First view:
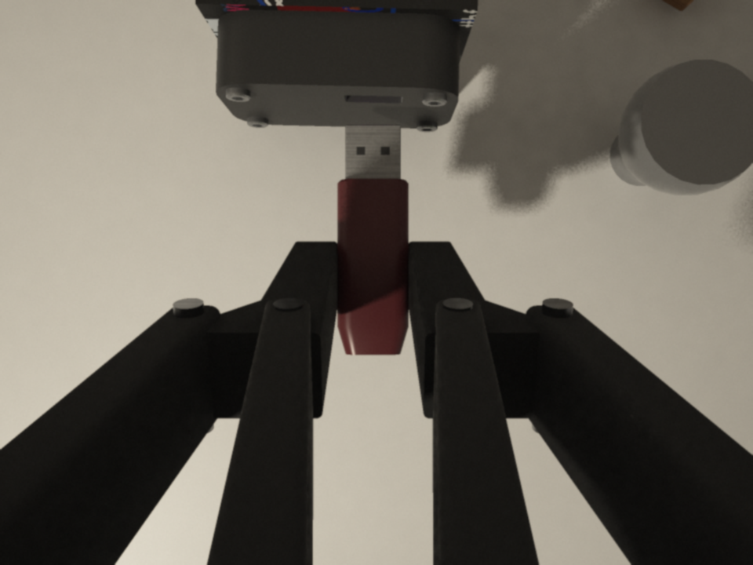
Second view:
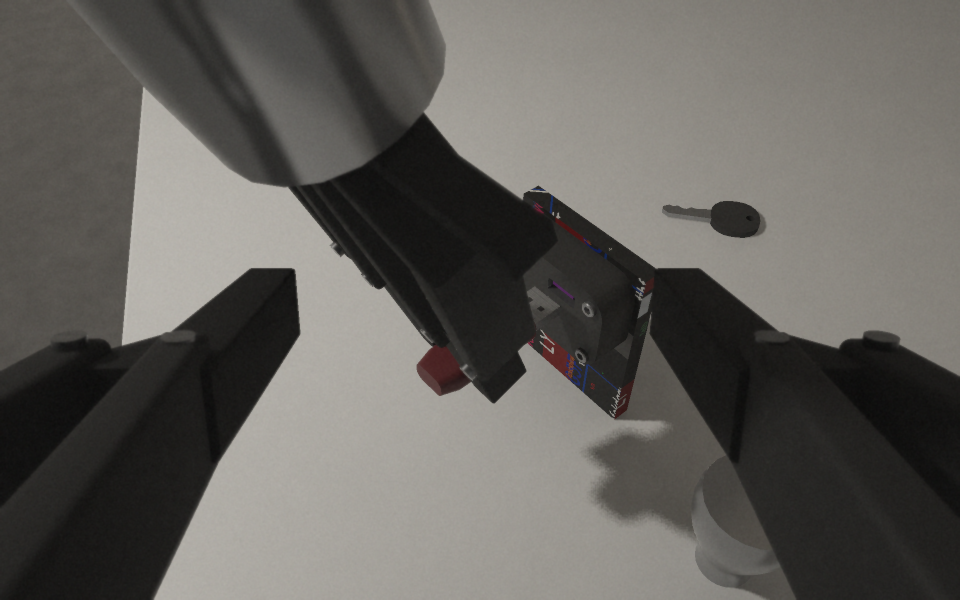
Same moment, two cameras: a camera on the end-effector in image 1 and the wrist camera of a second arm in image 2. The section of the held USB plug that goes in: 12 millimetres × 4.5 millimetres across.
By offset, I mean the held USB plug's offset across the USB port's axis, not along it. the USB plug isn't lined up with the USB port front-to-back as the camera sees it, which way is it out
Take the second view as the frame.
forward, toward the camera
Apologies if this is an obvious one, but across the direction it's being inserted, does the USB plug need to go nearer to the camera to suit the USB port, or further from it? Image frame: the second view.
further
